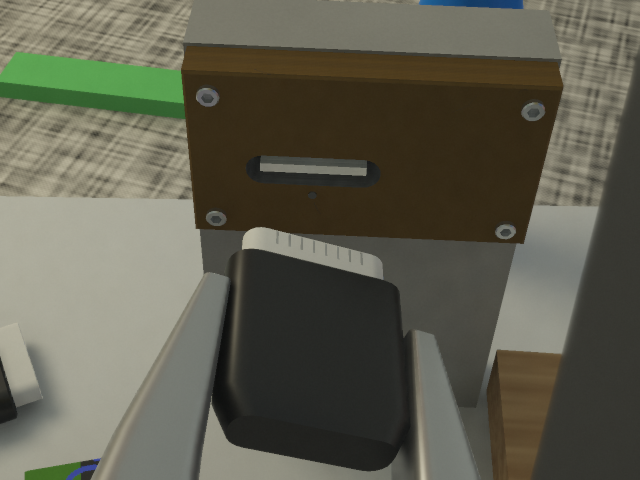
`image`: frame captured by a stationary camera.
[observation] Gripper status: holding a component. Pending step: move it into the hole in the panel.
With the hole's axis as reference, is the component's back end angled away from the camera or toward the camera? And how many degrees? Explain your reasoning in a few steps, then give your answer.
Tip at (313, 253)
30 mm back along its center line: (312, 369)
If it were straight, that would be at (306, 368)
The difference has a component of 0.5 px away from the camera
At about 3.32 px/mm, that's 0.5 / 3.32 = 0.2 mm
Its back end leans asin(0.2 / 30) = 0° that way
Answer: 0°

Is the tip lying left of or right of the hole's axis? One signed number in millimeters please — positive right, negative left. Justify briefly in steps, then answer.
Tip at (313, 253), hole at (313, 171)
Gap along the axis ≈ 25.6 mm
Pushed straight in, it lands at (318, 173)
Its miss has a component of 5.4 px right
Scale that way ≈ 4.4 px/mm
Offset = 5.4 / 4.4 = 1.2 mm
Answer: 1.2

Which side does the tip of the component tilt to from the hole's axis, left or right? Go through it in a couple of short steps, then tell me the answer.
Tip at (313, 253)
30 mm back along its center line: (312, 369)
If it were straight, that would be at (306, 368)
The difference has a component of 6.2 px right
At about 5.4 px/mm, that's 6.2 / 5.4 = 1.1 mm
Its back end leans asin(1.1 / 30) = 2° that way, so its tip points left
Answer: left

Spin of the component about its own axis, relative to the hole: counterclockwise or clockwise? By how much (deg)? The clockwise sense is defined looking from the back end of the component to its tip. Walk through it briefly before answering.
Across its tip, its midline runs from (244, 235) to (380, 269)
Matched to the hole, that would run from (241, 251) to (385, 254)
So it's rolled about 18° clockwise
Answer: clockwise, 18°

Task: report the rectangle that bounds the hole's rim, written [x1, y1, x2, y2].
[246, 155, 379, 187]

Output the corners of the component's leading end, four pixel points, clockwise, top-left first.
(250, 222), (387, 257), (373, 281), (239, 248)

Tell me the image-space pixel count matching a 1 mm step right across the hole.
4.4

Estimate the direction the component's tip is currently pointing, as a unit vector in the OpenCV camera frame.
[0.00, -0.71, 0.71]

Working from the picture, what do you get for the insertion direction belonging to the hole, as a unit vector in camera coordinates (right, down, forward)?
[0.04, -0.70, 0.71]
